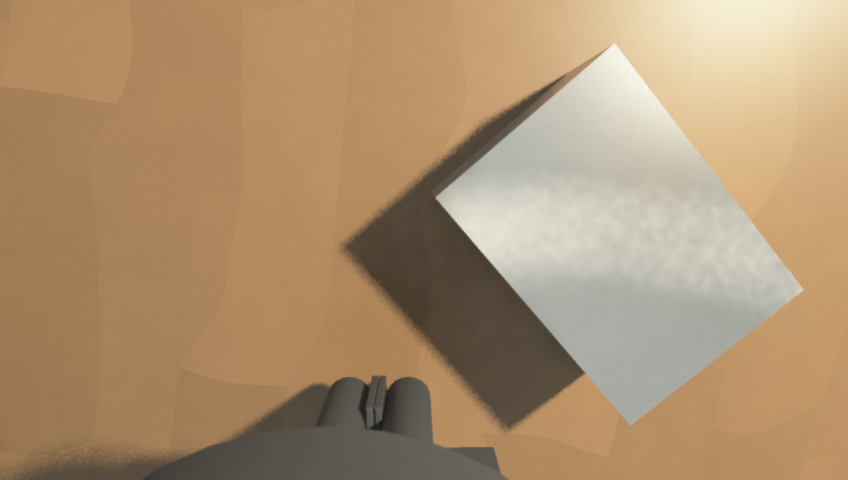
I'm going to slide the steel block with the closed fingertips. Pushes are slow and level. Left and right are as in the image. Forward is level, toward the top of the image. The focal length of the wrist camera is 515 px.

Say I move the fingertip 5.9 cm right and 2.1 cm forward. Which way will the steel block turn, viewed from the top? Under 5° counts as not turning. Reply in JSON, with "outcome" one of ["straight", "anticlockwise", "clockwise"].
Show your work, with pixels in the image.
The push goes from (379, 404) to (592, 330).
In the image, it goes mostly right.
The center of mass is at (598, 235). Projected to the push's height, it's at (592, 233).
The push's line passes below the center of mass.
Pushing right, below the center of mass, turns it counterclockwise.
Answer: {"outcome": "anticlockwise"}

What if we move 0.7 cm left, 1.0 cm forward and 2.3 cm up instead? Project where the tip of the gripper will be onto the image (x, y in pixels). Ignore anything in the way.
(339, 411)
